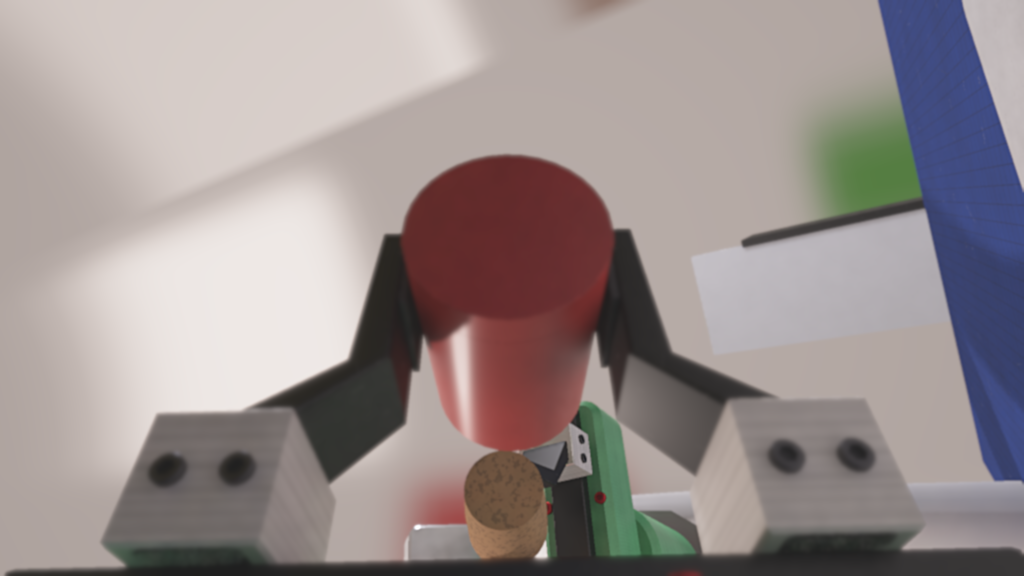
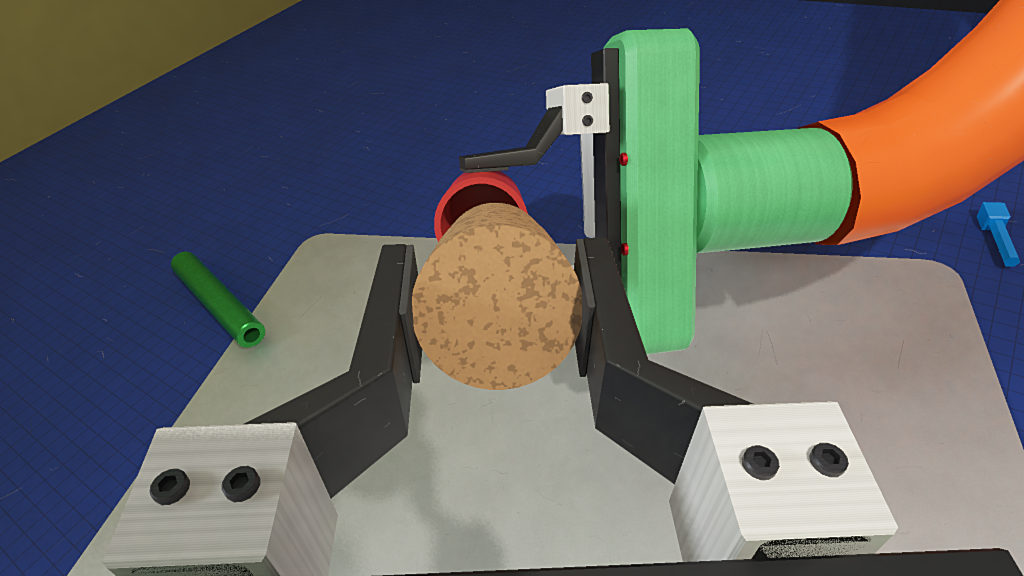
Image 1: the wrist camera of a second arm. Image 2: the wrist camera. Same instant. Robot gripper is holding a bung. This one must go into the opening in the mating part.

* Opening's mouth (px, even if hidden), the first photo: x=510, y=380
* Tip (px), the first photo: x=503, y=489
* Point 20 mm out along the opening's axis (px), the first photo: x=511, y=416
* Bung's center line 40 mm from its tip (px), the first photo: x=507, y=523
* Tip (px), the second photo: x=495, y=253
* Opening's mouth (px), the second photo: x=481, y=225
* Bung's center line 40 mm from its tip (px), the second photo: x=497, y=303
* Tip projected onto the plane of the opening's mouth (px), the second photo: x=495, y=215
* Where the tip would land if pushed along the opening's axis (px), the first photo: x=497, y=400

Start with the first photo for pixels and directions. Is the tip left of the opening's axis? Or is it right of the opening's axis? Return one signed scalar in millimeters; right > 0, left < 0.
-2.9

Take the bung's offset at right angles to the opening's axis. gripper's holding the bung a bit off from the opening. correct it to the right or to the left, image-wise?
to the right

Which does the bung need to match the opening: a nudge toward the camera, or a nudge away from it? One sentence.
It needs a nudge away from the camera.

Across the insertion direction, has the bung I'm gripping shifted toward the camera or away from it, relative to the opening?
It has shifted toward the camera.

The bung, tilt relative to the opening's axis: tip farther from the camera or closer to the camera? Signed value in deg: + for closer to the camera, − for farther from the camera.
0

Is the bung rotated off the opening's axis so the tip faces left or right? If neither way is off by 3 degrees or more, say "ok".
ok

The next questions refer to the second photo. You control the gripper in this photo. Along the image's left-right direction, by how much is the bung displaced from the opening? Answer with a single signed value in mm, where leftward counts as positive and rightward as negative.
-4.5 mm

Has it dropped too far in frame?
No

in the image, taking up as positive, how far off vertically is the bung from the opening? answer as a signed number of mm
+3.1 mm
